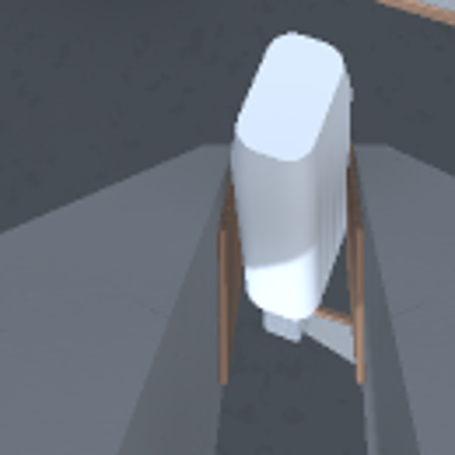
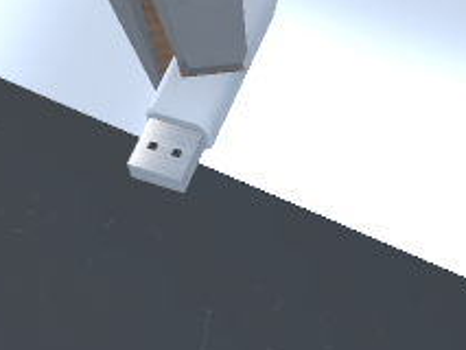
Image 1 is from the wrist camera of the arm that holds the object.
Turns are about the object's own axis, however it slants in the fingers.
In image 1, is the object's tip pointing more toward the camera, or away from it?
away
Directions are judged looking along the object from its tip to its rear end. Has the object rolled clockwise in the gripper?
no
